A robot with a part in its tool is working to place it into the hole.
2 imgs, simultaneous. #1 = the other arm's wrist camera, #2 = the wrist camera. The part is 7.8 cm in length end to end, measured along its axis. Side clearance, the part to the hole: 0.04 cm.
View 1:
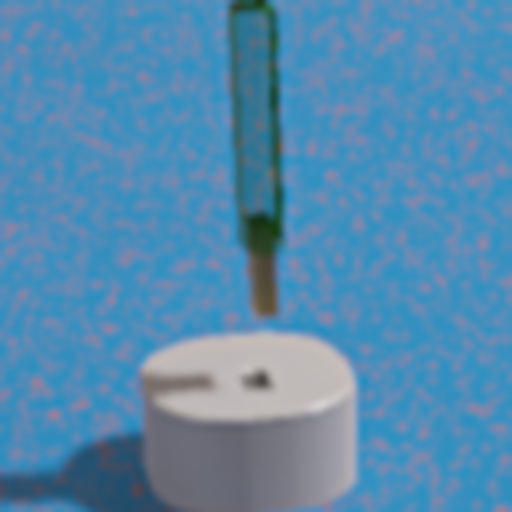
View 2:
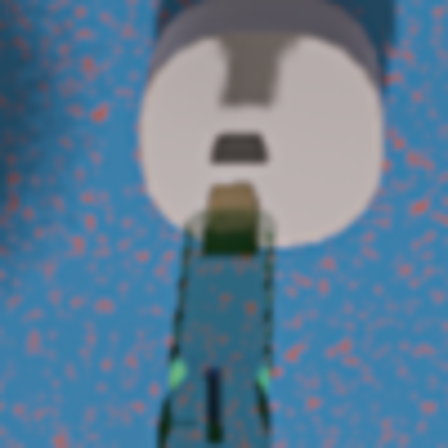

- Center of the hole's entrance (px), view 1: (255, 379)
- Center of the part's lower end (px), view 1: (263, 311)
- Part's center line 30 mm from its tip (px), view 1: (254, 64)
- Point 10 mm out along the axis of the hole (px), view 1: (252, 302)
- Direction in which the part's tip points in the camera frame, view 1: [0.06, 0.93, 0.37]
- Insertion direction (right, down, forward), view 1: [0.06, 0.93, 0.37]
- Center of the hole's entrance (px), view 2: (239, 148)
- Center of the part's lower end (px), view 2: (233, 194)
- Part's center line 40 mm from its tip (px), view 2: (218, 399)
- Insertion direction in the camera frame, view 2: [-0.04, -0.29, 0.96]
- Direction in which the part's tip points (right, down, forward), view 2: [-0.04, -0.29, 0.95]
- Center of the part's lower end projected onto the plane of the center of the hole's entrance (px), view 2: (236, 159)
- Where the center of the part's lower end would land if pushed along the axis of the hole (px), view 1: (266, 379)
